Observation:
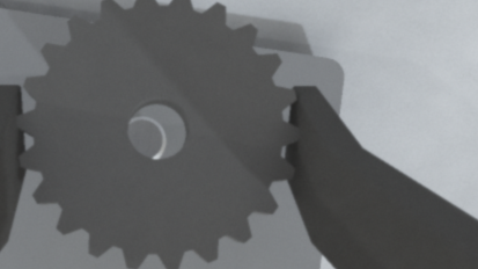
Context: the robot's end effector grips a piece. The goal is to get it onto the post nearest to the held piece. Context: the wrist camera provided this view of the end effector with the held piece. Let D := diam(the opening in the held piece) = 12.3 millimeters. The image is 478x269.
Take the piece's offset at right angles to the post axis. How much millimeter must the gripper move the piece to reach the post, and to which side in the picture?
2.5 mm to the left
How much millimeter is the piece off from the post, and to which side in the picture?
2.5 mm to the right
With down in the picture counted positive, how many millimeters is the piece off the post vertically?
1.6 mm
